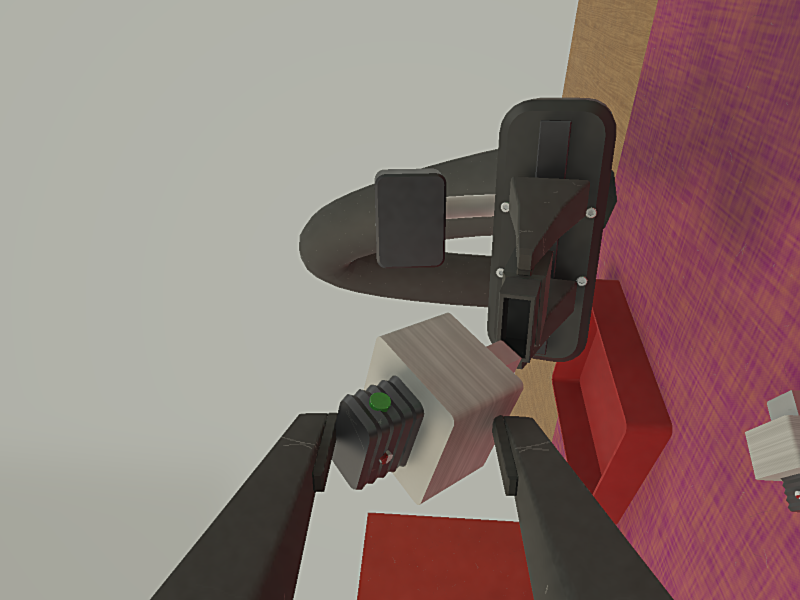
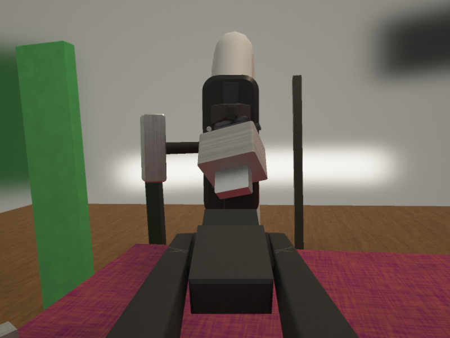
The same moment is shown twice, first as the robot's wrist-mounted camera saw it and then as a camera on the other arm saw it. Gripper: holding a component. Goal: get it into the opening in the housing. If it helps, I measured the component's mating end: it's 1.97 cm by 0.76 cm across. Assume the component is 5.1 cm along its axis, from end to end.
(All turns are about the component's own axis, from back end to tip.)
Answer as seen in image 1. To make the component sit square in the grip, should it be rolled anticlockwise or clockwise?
Anticlockwise
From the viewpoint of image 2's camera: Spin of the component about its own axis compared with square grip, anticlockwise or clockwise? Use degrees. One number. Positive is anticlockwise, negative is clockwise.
+20
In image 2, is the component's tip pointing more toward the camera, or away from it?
Toward
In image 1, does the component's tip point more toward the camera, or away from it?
Away
